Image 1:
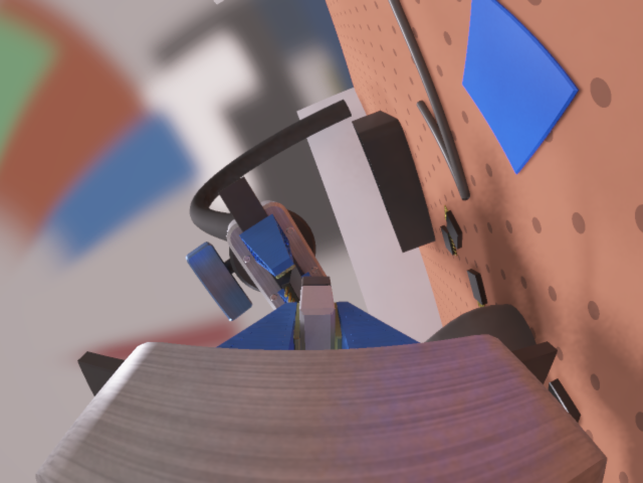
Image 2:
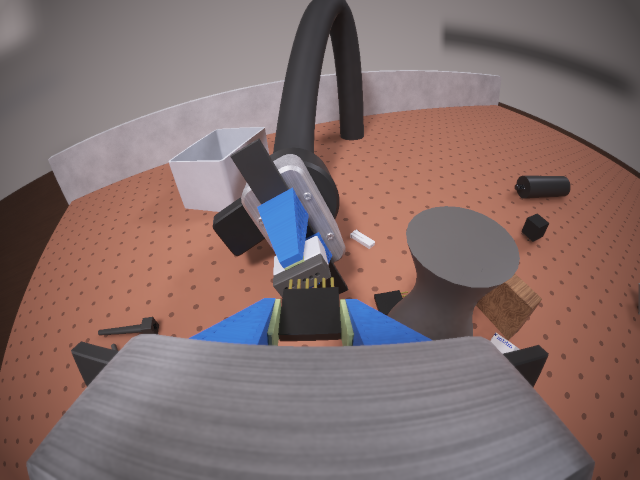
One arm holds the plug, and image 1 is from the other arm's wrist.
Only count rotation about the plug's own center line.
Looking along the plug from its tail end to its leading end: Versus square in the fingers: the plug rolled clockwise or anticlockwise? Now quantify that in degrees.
anticlockwise, 5.4°
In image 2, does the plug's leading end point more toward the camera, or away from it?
away
